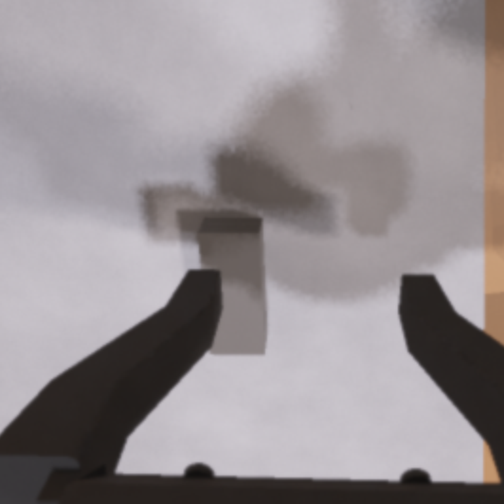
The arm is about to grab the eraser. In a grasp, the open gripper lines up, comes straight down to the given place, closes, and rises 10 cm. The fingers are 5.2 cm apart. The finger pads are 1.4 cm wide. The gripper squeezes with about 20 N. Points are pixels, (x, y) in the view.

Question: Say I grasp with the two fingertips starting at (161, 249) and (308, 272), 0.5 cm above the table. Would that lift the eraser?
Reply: Yes
